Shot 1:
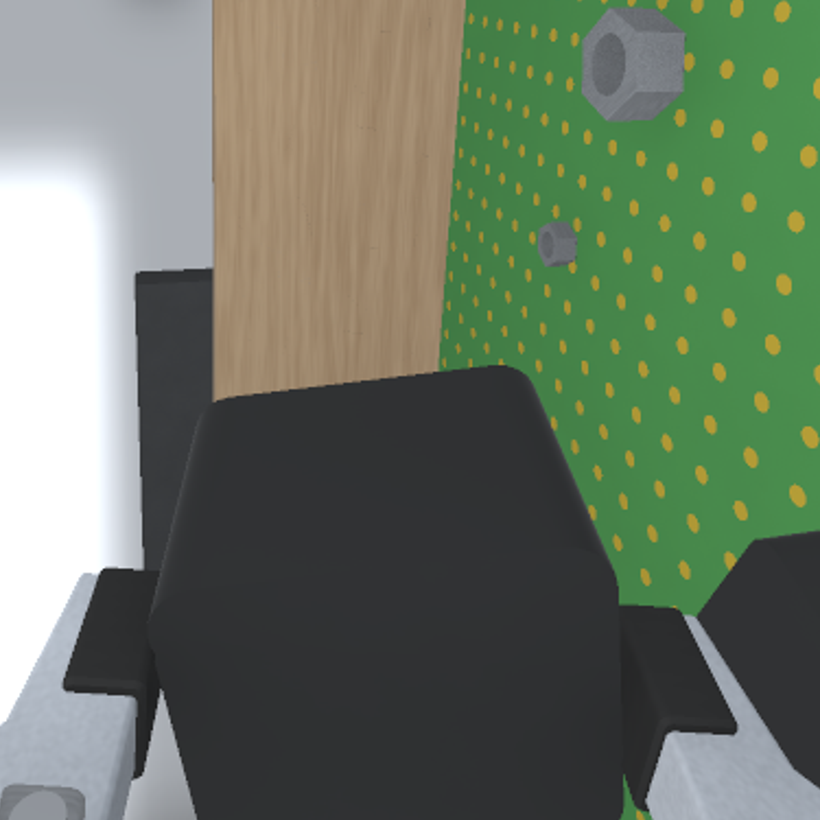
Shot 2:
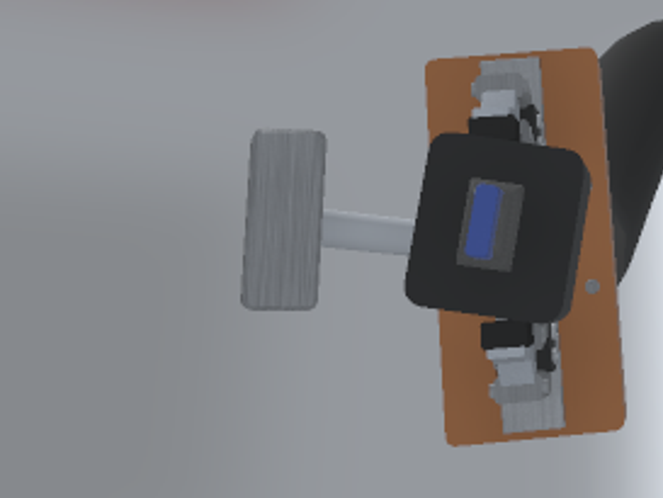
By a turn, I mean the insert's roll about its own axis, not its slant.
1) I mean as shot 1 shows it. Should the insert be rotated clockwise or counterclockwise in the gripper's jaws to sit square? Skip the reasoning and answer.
Clockwise
